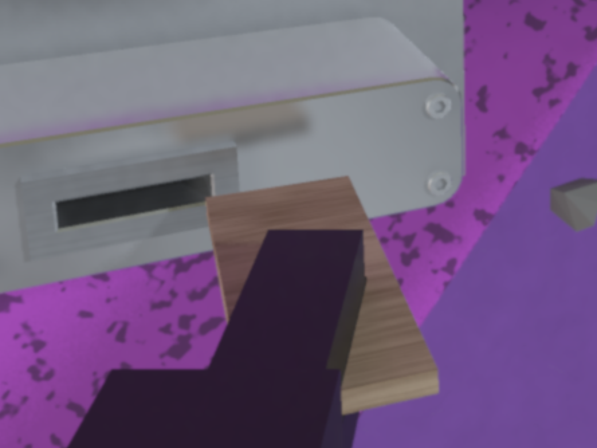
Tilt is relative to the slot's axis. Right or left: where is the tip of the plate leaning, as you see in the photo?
right

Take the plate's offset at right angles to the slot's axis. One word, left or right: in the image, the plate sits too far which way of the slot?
right
